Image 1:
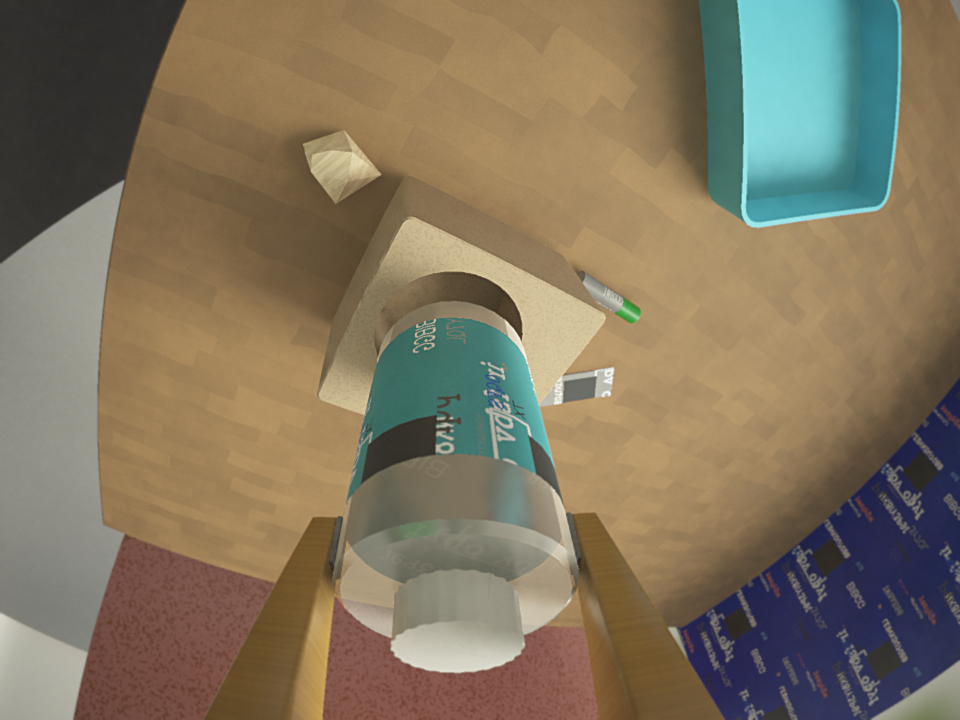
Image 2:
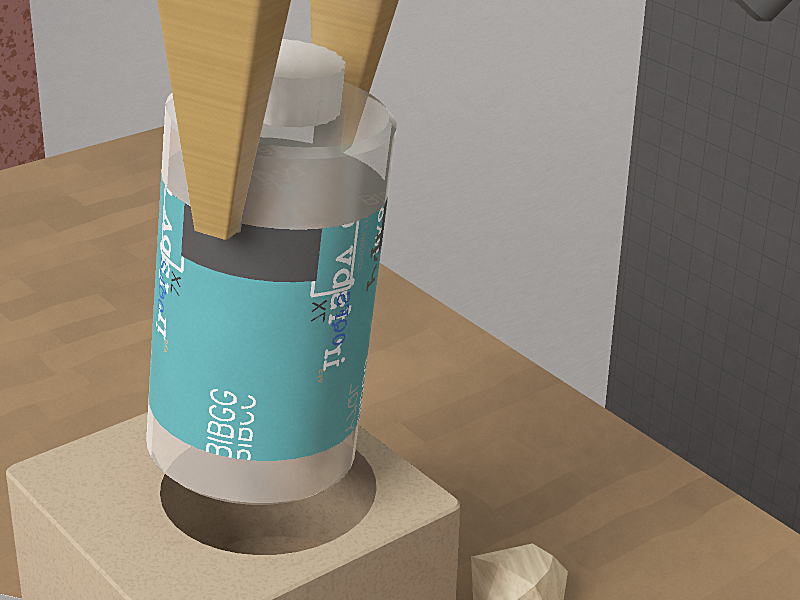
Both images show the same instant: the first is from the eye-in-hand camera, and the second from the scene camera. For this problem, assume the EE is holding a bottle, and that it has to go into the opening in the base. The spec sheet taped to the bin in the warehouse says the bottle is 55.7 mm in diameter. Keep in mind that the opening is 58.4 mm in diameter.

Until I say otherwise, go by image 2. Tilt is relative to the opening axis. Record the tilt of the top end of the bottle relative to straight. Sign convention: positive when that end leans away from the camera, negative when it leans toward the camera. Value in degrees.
2°
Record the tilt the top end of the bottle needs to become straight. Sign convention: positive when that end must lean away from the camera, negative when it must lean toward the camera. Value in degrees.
-2°
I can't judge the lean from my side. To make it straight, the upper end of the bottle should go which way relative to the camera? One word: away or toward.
toward
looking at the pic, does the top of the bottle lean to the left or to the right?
right
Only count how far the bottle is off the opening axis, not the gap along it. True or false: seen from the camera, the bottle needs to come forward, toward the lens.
True
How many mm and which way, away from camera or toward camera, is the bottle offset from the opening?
2.4 mm away from the camera.
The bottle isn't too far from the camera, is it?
Yes, it is.
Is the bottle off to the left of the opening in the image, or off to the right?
It's off to the left.
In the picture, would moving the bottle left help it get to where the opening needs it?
No
